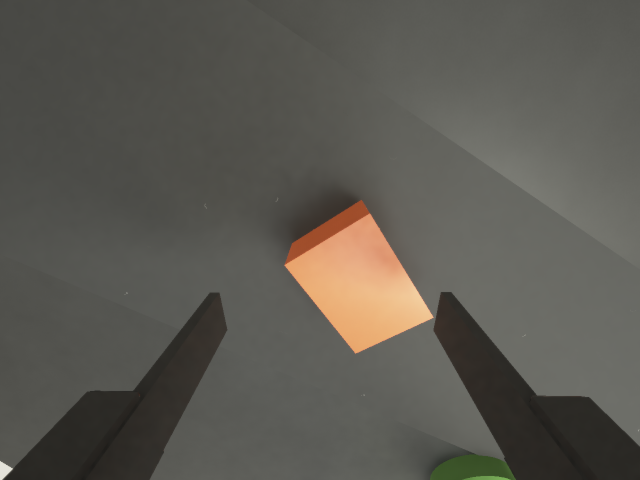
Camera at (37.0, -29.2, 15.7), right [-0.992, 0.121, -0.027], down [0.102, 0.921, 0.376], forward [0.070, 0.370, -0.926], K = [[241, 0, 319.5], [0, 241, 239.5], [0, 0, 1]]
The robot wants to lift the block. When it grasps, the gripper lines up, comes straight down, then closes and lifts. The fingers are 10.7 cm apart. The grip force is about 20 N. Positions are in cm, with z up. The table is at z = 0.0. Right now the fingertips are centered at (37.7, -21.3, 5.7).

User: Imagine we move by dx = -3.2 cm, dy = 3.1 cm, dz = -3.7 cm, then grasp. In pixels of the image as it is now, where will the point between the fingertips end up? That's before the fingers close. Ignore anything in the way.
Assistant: (379, 308)

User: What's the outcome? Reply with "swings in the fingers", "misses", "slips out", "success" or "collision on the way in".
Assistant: success
